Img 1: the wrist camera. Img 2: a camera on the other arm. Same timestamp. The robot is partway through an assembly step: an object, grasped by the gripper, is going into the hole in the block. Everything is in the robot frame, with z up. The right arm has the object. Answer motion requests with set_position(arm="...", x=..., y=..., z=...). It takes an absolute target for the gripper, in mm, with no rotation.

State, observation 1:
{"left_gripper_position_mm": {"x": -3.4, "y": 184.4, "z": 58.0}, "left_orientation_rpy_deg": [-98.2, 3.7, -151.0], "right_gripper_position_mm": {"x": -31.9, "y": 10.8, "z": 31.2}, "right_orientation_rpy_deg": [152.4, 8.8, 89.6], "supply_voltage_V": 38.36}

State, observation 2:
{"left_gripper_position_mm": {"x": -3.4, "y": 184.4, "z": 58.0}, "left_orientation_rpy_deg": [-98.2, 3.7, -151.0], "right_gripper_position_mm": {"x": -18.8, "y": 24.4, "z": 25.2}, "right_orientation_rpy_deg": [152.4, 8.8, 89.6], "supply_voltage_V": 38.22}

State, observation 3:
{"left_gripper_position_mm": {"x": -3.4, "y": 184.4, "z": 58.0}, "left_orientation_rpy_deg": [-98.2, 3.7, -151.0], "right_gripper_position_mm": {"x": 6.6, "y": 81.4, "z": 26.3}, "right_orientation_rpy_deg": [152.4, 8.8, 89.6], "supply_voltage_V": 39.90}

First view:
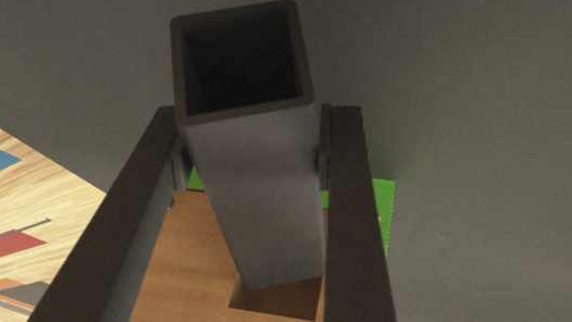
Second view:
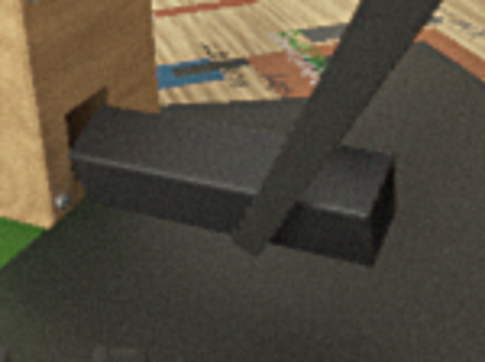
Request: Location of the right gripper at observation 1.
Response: {"x": -31.9, "y": 10.8, "z": 31.2}

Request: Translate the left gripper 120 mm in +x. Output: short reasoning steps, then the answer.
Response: Now at {"x": -3.4, "y": 184.4, "z": 58.0}
Move by {"x": 120.0, "y": 0.0, "z": 0.0}
x: -3.4 + 120.0 = 116.6
y: 184.4 + 0.0 = 184.4
z: 58.0 + 0.0 = 58.0
=> set_position(arm="left", x=116.6, y=184.4, z=58.0)
